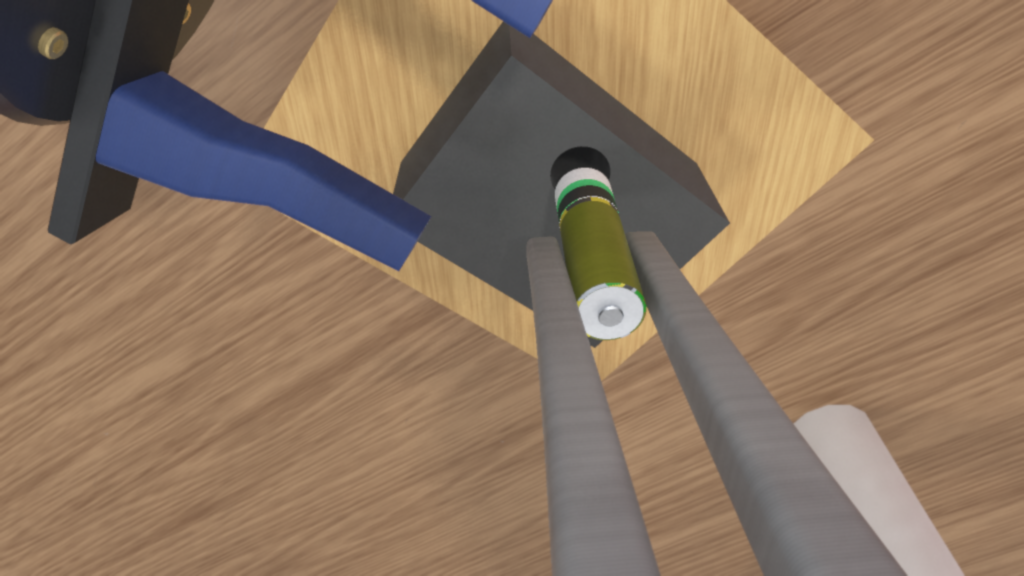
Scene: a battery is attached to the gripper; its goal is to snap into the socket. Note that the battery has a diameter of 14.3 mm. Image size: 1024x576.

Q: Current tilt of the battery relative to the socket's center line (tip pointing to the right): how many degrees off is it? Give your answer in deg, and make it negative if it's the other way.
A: 0
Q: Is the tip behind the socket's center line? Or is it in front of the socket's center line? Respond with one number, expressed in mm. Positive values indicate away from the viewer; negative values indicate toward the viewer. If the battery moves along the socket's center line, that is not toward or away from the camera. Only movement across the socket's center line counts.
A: 0.7
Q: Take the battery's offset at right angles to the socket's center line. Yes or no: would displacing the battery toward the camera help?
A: Yes
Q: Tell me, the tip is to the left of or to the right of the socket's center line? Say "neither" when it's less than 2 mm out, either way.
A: neither
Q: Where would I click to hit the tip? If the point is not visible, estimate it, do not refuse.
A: (582, 192)
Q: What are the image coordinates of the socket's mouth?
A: (580, 174)
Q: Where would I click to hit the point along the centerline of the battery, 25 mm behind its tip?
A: (594, 245)
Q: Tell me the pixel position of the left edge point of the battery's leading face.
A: (555, 199)
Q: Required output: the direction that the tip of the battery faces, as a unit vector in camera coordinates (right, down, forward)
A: [-0.02, -0.59, 0.81]
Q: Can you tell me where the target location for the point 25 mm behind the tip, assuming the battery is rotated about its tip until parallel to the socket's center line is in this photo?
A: (594, 245)
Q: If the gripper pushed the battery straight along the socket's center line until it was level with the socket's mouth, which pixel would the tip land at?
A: (579, 177)
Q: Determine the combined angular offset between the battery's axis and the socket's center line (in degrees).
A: 0°
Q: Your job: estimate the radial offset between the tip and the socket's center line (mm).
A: 0.8 mm
